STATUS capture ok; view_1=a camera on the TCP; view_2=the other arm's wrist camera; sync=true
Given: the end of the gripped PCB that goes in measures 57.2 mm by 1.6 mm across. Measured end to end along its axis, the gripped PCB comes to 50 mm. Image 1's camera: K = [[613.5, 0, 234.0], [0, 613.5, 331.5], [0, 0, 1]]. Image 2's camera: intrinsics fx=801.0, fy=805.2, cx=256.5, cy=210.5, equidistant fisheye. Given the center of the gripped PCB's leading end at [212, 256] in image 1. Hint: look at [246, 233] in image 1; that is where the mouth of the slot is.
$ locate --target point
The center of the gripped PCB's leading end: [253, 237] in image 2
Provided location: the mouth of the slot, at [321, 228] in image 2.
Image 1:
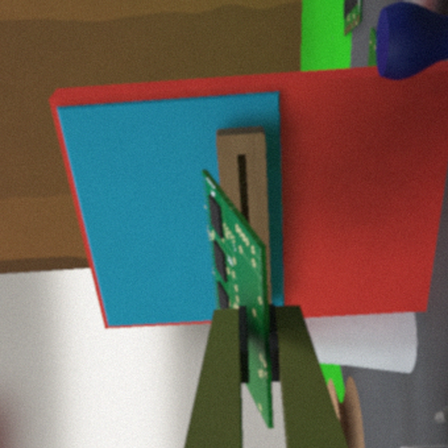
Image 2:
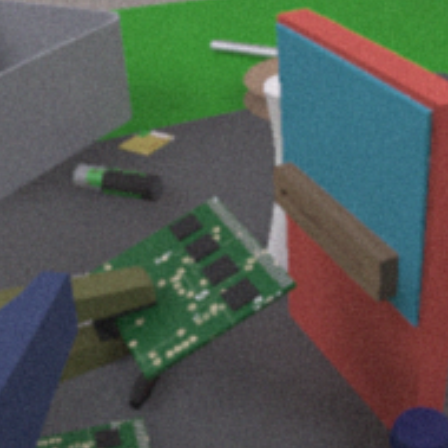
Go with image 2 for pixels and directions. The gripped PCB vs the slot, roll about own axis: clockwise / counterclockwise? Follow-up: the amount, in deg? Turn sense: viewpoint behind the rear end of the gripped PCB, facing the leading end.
0°

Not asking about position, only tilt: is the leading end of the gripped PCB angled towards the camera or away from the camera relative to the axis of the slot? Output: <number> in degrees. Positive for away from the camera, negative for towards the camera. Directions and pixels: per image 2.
-10

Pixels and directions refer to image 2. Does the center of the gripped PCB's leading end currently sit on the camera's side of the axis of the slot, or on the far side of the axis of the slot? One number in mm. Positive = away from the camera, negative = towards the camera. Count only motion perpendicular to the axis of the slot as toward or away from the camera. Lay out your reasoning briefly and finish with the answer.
Image 2: leading end at [253, 237], slot at [321, 228]
Image 1: leading end at [212, 256], slot at [246, 233]
Let g be the gap along the axis, d the offset away from image 2's camera, and s the offset downward in image 2
s ≈ -4.0 mm
In image 2 it looks 21.1 mm out along the axis: 0.91 g + 0.41 d = 21.1
In image 1 it looks -10.8 mm across the axis (right is positive): 0.6 d + 0.8 s = -10.8
Solving: g = 28.9 mm, d = -12.7 mm
Answer: -12.7

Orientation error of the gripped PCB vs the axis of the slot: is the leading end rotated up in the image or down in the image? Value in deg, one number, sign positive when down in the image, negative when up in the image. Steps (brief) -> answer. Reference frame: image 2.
Leading end at [253, 237]
50 mm back along its center line: [115, 322]
If it were straight, that would be at [99, 284]
The difference has a component of 41.9 px down in the image
At about 3.36 px/mm, that's 41.9 / 3.36 = 12.5 mm
Its rear end leans asin(12.5 / 50) = 14° that way, so its leading end points up in the image
Answer: -14

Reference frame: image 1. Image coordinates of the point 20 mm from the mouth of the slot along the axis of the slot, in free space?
[247, 262]

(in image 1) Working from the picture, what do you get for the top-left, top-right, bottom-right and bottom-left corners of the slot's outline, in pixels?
[236, 154], [245, 153], [254, 301], [246, 301]

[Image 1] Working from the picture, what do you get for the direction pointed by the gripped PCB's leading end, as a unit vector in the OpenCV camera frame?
[-0.30, -0.55, 0.78]

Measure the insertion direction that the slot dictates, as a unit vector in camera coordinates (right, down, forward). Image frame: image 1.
[0.00, -0.60, 0.80]

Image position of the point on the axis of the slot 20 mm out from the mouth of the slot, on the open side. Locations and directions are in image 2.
[268, 245]

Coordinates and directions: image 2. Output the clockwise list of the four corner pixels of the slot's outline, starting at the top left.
[281, 188], [368, 268], [367, 276], [282, 195]

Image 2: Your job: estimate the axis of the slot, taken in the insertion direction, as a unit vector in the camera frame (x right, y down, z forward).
[0.90, -0.26, 0.35]

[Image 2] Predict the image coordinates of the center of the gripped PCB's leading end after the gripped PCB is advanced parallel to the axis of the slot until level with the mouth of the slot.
[333, 212]

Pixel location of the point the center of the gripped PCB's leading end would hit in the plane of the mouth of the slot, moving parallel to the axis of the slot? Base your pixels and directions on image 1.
[214, 215]
